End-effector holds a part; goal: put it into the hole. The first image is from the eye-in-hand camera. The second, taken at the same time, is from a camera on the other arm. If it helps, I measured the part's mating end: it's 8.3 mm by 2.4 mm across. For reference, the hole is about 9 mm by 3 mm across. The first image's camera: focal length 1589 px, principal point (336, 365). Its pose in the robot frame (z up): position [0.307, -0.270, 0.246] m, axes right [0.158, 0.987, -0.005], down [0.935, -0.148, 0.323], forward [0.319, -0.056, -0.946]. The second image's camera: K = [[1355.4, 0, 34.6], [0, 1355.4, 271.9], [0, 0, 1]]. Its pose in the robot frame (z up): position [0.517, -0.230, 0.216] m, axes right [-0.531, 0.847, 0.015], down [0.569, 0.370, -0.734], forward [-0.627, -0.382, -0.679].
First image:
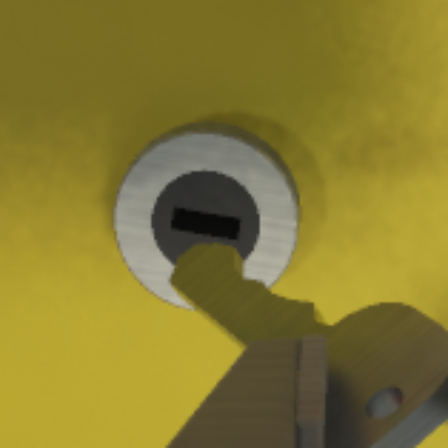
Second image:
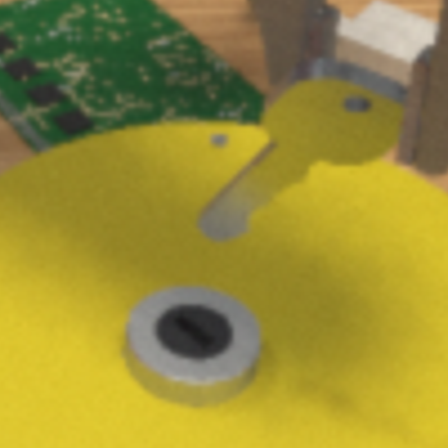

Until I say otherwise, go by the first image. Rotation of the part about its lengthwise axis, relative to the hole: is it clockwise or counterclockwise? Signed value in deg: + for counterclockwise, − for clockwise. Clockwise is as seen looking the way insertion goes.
43
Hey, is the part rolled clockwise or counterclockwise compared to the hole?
Counterclockwise
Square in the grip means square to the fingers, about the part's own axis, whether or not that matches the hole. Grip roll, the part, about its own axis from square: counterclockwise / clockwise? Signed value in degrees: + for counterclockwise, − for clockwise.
30
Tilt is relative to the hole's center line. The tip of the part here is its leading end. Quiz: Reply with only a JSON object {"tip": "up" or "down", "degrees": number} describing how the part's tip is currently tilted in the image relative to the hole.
{"tip": "up", "degrees": 5}
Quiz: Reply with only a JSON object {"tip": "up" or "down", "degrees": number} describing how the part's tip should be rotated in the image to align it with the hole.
{"tip": "down", "degrees": 5}
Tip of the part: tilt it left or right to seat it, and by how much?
Right by 28°
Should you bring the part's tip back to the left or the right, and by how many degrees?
The right, 28°
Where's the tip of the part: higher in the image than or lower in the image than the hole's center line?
Higher
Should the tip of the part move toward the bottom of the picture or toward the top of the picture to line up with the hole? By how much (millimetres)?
1.4 mm down
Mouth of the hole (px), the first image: (205, 223)
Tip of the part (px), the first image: (191, 258)
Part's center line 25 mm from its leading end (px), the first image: (285, 332)
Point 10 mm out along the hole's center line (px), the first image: (199, 242)
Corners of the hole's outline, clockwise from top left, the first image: (173, 207), (241, 218), (237, 240), (170, 229)
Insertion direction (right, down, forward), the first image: [0.01, -0.32, 0.95]
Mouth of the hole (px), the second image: (194, 331)
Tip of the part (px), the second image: (212, 232)
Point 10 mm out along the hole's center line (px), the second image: (199, 291)
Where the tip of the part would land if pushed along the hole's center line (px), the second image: (199, 328)
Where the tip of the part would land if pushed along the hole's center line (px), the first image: (207, 213)
